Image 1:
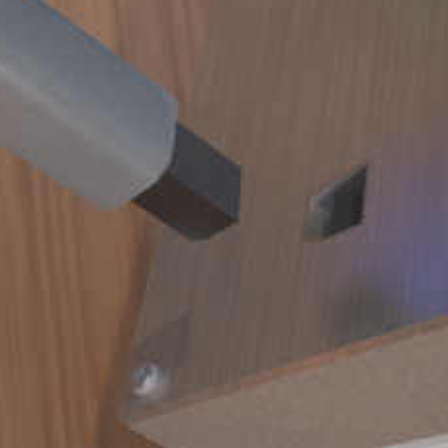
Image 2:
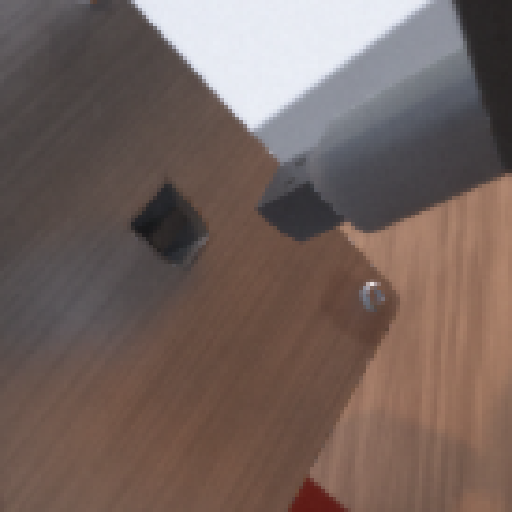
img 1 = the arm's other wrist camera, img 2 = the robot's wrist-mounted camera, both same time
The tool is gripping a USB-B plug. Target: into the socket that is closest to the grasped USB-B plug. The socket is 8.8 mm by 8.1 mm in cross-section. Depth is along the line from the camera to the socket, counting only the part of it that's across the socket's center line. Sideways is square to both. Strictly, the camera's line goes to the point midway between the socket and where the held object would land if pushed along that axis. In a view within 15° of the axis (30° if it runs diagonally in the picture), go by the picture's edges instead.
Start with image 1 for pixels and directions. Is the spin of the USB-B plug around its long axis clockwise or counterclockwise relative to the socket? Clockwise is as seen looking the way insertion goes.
Counterclockwise

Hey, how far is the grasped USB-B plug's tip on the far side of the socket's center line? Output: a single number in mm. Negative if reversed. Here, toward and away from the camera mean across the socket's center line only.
0.1

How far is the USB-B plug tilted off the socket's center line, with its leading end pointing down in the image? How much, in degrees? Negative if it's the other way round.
-1

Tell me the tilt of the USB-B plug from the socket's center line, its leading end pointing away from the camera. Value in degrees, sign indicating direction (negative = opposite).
1
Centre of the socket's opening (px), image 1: (335, 206)
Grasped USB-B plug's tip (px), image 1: (217, 210)
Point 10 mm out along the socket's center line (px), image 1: (276, 160)
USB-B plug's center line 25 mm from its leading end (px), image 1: (48, 93)
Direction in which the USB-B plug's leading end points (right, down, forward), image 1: [0.80, 0.45, 0.39]
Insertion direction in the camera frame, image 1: [0.80, 0.47, 0.38]
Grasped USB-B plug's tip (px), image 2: (287, 207)
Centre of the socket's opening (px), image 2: (174, 226)
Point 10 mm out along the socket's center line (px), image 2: (220, 202)
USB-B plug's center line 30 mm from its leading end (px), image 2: (464, 120)
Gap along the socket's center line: 11.9 mm
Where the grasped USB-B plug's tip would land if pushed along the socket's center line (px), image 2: (231, 234)
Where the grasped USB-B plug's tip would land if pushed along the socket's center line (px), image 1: (288, 261)
